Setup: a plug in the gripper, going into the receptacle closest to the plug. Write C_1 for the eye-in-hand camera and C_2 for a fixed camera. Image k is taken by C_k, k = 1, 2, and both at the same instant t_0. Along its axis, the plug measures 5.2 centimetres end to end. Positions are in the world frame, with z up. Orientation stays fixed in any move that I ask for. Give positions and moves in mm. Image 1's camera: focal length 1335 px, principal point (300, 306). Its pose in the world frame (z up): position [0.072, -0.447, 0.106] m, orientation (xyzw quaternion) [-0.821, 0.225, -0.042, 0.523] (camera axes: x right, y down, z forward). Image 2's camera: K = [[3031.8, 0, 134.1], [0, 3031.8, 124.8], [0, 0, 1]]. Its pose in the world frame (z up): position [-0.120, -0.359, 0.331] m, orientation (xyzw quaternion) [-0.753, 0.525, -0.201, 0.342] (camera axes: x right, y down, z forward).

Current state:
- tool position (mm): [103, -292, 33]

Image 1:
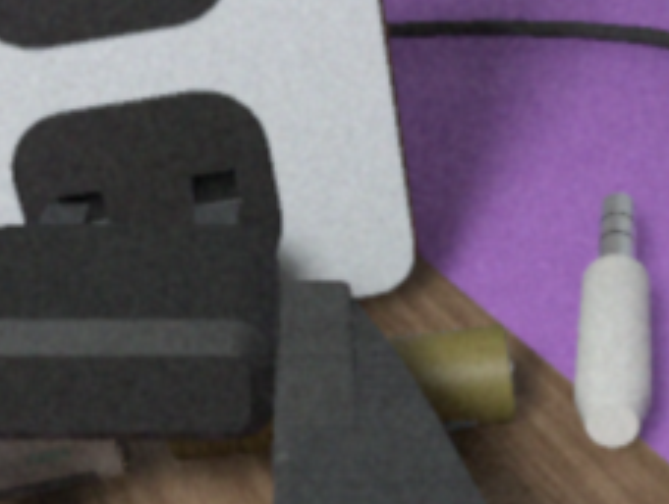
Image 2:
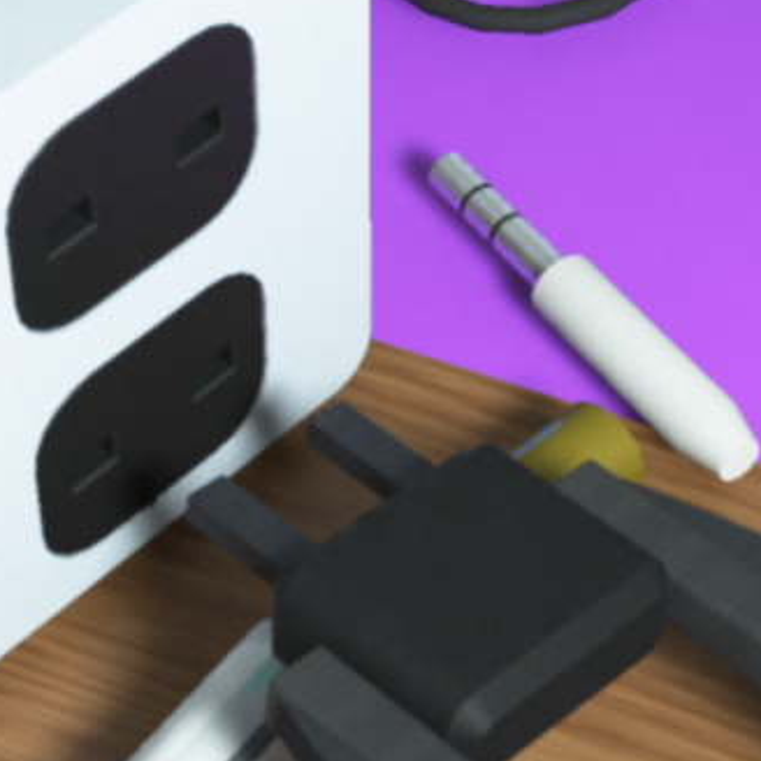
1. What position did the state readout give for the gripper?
[103, -292, 33]

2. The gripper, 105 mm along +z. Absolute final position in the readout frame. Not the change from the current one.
[103, -292, 138]
